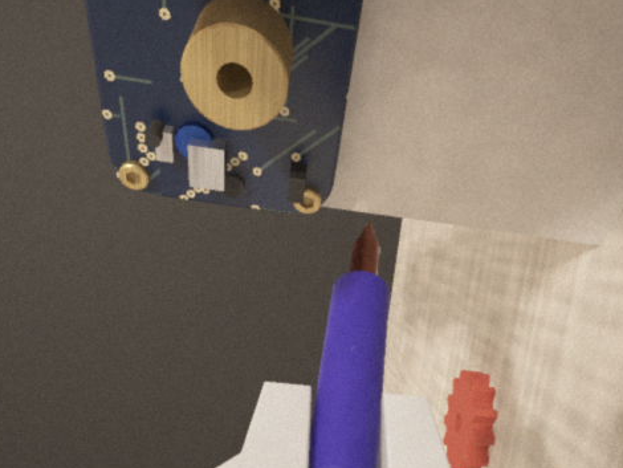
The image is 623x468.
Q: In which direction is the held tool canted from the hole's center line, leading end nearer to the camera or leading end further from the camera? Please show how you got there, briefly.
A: Leading end at (369, 223)
50 mm back along its center line: (345, 427)
If it were straight, that would be at (374, 424)
The difference has a component of 6.7 px further from the camera
At about 3.89 px/mm, that's 6.7 / 3.89 = 1.7 mm
Its rear end leans asin(1.7 / 50) = 2° that way, so its leading end points nearer to the camera
Answer: Nearer
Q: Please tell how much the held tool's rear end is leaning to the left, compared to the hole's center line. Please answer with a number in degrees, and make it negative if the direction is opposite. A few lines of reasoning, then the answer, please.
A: Leading end at (369, 223)
50 mm back along its center line: (345, 427)
If it were straight, that would be at (374, 424)
The difference has a component of 27.0 px to the left
At about 6.54 px/mm, that's 27.0 / 6.54 = 4.1 mm
Its rear end leans asin(4.1 / 50) = 5° that way, so its leading end points to the right
Answer: 5
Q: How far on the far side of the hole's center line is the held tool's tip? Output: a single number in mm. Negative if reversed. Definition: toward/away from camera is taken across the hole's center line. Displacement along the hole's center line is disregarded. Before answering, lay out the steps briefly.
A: Leading end at (369, 223), hole at (234, 81)
Gap along the axis ≈ 2.1 mm
Pushed straight in, it lands at (369, 217)
Its miss has a component of 116.7 px further from the camera
Scale that way ≈ 4.82 px/mm
Offset = 116.7 / 4.82 = 24.2 mm
Answer: 24.2
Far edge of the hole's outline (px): (234, 98)
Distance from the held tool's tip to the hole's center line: 36.5 mm
